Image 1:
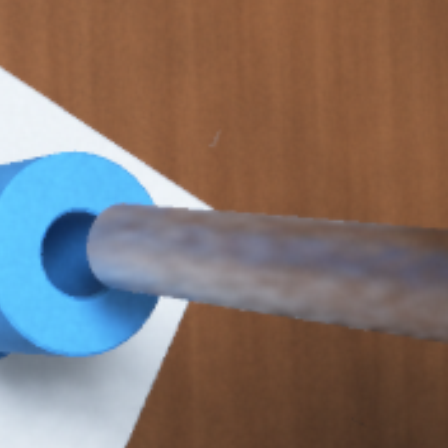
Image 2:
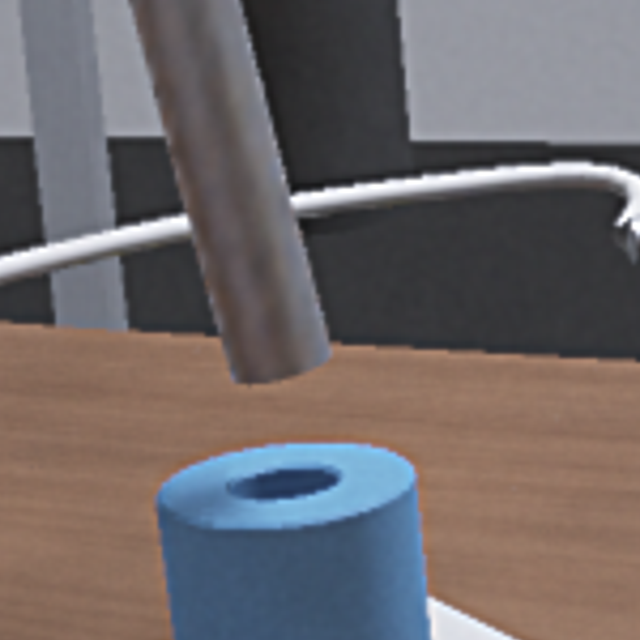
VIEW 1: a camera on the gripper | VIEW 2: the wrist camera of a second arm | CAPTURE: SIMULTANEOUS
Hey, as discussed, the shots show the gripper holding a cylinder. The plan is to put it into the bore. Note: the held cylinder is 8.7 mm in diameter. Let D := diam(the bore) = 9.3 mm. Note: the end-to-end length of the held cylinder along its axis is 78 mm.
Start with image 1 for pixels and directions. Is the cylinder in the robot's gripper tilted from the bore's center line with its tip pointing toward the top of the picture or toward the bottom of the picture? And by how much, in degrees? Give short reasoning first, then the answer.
Tip at (122, 246)
30 mm back along its center line: (337, 272)
If it were straight, that would be at (308, 232)
The difference has a component of 42.7 px toward the bottom of the picture
At about 12.09 px/mm, that's 42.7 / 12.09 = 3.5 mm
Its back end leans asin(3.5 / 30) = 7° that way, so its tip points toward the top of the picture
=> Up, 7°
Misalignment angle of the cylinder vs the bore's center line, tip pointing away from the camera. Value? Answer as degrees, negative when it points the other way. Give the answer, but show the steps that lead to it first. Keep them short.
If it were straight, the cylinder would be seen about 30° from end-on
It's seen about 37° from end-on
Its back end leans 37 - 30 = 7° further from the camera, so its tip points nearer to the camera
=> -7
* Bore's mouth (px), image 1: (81, 254)
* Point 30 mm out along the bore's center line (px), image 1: (245, 242)
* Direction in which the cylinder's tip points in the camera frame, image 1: [-0.62, -0.12, 0.77]
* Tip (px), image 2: (281, 365)
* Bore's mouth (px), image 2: (284, 481)
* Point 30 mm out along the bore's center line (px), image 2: (246, 130)
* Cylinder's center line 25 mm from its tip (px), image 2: (204, 78)
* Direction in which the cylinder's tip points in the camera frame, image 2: [0.22, 0.95, 0.23]
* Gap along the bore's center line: 10.0 mm
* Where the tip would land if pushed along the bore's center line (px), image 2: (294, 478)
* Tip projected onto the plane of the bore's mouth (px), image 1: (75, 249)
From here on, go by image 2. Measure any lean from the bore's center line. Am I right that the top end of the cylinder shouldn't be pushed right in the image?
No
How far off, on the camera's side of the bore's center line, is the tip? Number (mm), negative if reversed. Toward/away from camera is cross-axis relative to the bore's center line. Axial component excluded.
-0.4
